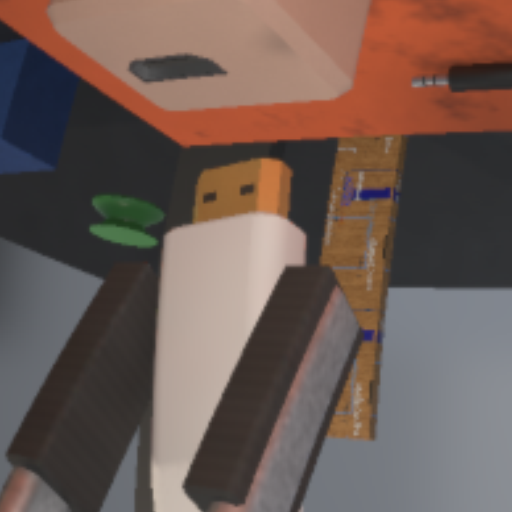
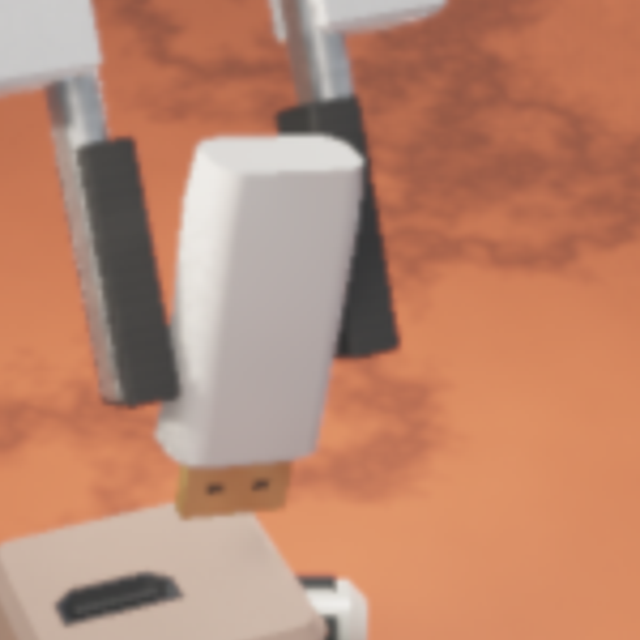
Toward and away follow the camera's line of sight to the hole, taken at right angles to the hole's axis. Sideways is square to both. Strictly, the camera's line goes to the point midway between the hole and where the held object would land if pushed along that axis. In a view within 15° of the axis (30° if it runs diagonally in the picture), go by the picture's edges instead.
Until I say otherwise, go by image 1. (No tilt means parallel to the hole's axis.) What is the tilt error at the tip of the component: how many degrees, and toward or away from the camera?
9° away from the camera
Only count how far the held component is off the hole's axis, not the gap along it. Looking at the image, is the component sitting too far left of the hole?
No
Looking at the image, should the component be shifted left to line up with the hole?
Yes
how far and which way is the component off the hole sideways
13.0 mm right
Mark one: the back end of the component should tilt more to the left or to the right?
left
